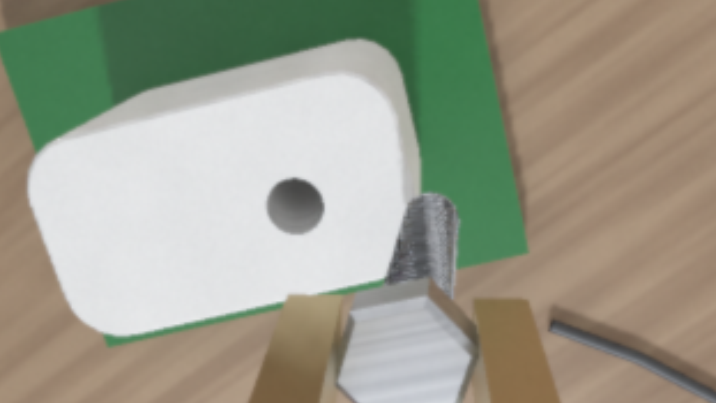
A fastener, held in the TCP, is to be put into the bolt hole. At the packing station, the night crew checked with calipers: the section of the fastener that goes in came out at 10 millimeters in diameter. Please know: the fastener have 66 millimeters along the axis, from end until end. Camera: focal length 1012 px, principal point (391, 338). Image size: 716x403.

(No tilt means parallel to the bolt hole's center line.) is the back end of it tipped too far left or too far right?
left
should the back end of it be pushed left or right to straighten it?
right
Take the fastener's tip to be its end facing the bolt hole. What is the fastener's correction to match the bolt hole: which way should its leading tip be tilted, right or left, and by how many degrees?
Left, 3.6 degrees
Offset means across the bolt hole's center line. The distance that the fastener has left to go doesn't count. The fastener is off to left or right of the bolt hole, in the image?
Right
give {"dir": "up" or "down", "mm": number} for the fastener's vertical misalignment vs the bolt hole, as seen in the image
{"dir": "down", "mm": 1.5}
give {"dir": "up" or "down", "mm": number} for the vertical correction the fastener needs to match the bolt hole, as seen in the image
{"dir": "up", "mm": 1.5}
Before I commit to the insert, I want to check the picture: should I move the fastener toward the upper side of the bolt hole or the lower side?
Move it toward the upper side in the picture.
